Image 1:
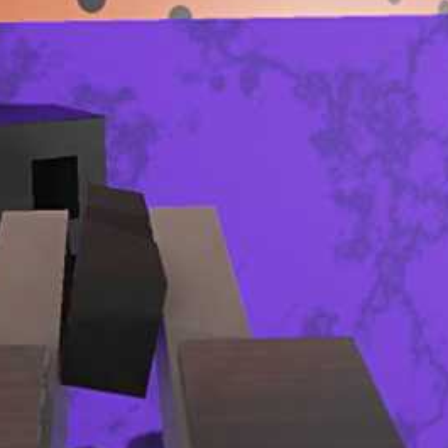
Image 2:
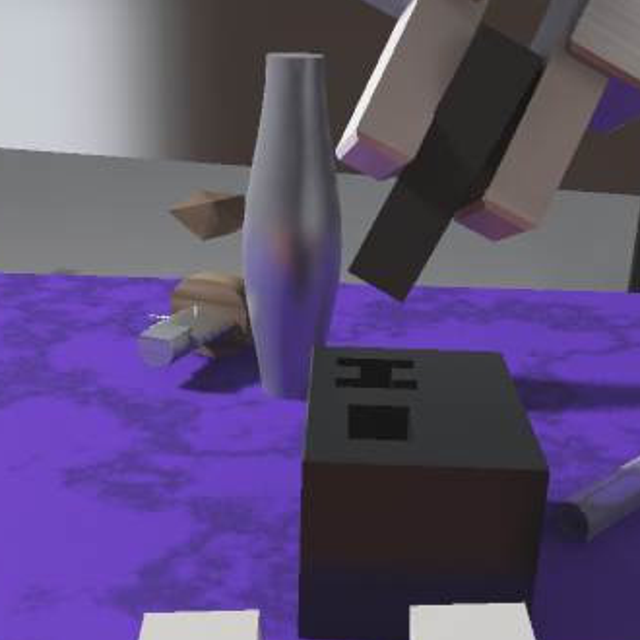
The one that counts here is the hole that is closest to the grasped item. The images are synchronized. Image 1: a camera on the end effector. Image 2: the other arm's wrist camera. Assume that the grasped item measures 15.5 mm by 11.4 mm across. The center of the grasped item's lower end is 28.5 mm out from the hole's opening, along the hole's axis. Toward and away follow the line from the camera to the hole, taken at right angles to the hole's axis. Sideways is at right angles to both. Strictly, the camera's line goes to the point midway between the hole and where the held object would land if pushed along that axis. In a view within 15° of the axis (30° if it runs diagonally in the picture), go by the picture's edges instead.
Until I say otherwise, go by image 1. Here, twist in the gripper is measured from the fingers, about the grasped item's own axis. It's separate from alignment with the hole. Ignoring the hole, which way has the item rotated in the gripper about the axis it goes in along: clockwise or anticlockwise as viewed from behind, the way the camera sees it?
clockwise
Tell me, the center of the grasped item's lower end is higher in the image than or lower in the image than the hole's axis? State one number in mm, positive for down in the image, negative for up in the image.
0
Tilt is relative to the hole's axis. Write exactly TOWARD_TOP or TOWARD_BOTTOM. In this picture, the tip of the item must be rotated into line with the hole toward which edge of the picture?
TOWARD_BOTTOM
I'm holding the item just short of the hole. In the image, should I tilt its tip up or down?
Down
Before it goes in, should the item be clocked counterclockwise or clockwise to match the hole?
counterclockwise
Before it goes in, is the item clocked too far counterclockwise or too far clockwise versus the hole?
clockwise
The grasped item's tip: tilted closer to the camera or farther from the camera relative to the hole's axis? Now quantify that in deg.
22° farther
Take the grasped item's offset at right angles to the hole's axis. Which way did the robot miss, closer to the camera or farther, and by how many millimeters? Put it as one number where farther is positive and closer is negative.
+2 mm
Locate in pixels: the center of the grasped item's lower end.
[109, 224]
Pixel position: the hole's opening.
[55, 189]
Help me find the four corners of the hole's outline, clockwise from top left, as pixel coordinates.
[31, 160], [77, 154], [79, 217], [33, 225]
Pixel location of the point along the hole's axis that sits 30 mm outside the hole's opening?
[107, 221]
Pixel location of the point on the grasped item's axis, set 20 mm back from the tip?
[110, 258]
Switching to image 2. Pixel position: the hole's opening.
[379, 421]
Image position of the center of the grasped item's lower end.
[381, 279]
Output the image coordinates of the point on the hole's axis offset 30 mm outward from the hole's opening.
[388, 273]
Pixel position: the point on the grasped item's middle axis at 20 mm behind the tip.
[435, 183]
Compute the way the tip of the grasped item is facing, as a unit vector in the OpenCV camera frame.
[-0.46, 0.81, 0.37]
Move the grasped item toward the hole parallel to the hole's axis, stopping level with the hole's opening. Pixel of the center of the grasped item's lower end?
[373, 419]
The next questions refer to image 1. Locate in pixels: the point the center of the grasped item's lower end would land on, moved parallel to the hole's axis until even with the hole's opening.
[60, 193]
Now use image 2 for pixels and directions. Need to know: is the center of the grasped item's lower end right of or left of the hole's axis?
Left
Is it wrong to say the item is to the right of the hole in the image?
Yes
